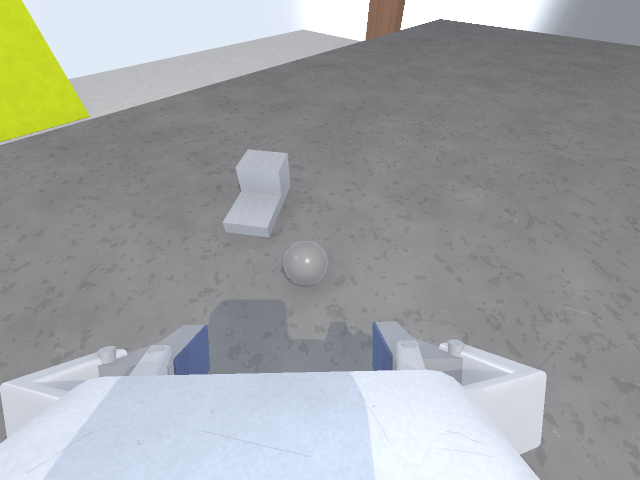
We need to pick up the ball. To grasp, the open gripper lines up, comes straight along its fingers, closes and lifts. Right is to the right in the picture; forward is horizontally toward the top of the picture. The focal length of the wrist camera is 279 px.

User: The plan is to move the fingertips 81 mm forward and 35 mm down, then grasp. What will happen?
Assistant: It's held firmly, and lifts cleanly.
